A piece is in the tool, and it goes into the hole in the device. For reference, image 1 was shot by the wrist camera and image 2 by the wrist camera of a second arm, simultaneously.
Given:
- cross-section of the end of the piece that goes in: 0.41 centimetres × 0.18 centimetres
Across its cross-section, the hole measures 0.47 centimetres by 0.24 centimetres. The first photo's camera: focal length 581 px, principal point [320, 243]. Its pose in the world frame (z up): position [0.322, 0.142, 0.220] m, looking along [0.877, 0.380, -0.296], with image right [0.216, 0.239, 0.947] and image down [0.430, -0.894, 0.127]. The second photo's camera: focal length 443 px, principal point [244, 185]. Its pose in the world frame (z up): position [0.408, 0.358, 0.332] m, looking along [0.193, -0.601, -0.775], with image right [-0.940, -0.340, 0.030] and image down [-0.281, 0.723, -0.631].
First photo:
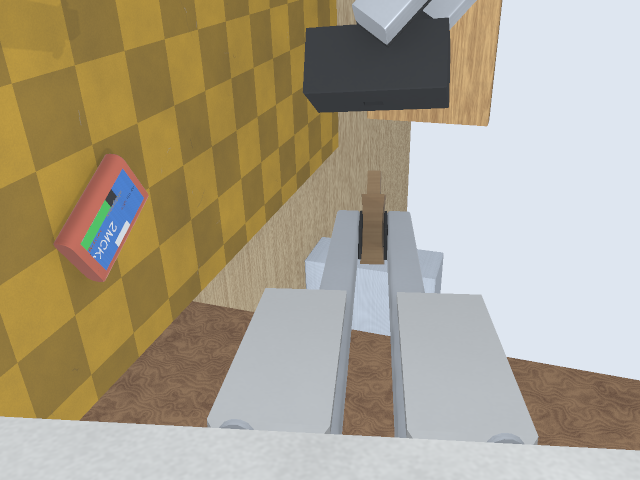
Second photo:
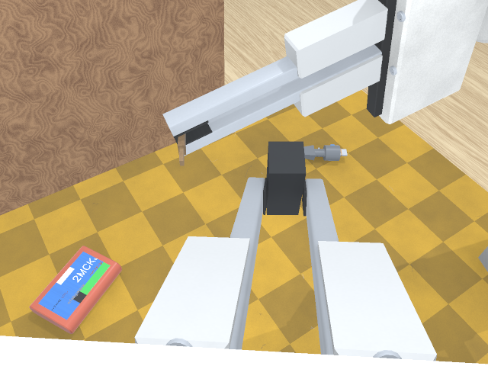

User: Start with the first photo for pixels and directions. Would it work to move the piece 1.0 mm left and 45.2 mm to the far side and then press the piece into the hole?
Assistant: Not yet. That move goes the wrong way. Swing the piece's rear end 4° to the near side, pivoting on its tip. Shift the piece 1.0 mm left and 45.2 mm to the near side. Then push it straight in.
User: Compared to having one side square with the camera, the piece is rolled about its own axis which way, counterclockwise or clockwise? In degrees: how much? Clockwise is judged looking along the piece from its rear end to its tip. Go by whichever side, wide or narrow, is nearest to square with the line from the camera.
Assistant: Unclear from this view: somewhere between 7° clockwise and 29° counterclockwise. I'd look again from closer, or from another side.
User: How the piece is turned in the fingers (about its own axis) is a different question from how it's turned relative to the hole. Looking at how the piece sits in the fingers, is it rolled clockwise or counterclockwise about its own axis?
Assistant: counterclockwise
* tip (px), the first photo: [374, 170]
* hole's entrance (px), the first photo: [373, 103]
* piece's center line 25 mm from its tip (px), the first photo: [372, 249]
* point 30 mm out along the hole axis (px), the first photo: [368, 226]
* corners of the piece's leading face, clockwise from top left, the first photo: [367, 170], [380, 170], [381, 171], [368, 171]
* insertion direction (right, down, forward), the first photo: [0.05, -0.99, 0.10]
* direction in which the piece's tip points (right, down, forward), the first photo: [0.03, -1.00, 0.03]
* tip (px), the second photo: [181, 163]
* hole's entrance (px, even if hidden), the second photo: [279, 166]
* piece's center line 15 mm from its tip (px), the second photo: [182, 138]
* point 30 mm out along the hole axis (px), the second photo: [277, 114]
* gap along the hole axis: 6.2 mm
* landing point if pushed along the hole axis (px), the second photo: [180, 174]
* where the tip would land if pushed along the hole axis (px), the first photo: [375, 151]
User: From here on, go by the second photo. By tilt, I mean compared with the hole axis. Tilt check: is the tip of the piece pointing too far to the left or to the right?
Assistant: right
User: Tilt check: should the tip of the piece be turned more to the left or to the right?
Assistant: left
